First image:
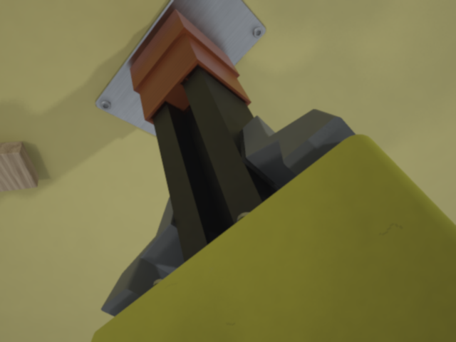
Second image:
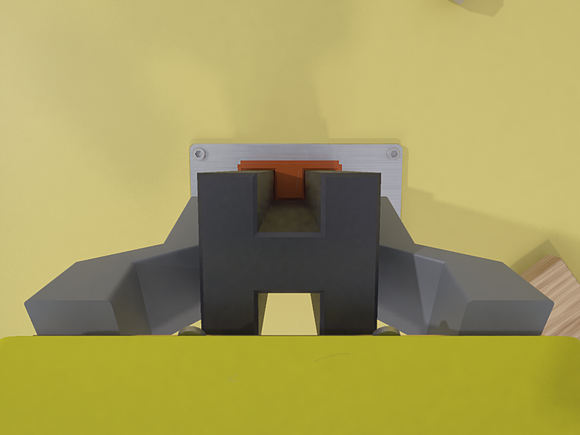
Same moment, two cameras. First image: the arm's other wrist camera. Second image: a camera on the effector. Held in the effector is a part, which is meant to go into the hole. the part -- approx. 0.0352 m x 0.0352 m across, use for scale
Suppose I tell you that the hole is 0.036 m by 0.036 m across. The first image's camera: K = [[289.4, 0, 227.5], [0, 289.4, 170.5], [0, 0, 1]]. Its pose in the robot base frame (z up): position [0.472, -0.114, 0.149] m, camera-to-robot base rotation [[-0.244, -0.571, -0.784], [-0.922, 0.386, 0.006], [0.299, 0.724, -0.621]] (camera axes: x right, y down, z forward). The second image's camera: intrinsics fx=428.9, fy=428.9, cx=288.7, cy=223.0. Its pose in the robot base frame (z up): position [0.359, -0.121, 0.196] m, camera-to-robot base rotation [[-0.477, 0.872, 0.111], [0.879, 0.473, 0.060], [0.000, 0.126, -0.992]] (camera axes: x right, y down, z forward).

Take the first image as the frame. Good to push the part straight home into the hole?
Yes. It's lined up and straight, so push it straight in.
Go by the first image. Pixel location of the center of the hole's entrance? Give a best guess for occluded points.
(200, 110)
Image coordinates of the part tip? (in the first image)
(200, 111)
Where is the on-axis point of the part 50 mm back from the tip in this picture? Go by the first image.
(230, 183)
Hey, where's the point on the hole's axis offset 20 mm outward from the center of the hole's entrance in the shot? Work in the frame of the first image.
(210, 135)
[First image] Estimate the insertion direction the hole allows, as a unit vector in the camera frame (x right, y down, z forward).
[-0.30, -0.72, 0.62]
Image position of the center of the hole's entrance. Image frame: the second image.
(289, 216)
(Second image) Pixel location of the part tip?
(289, 215)
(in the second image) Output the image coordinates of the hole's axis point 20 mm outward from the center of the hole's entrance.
(289, 222)
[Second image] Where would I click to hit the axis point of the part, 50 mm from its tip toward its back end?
(289, 235)
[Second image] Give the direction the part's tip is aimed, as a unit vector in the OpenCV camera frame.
[0.00, -0.13, 0.99]
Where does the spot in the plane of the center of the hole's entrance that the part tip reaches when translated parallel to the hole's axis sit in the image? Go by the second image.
(289, 215)
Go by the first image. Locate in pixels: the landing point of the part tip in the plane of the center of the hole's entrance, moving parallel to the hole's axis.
(200, 110)
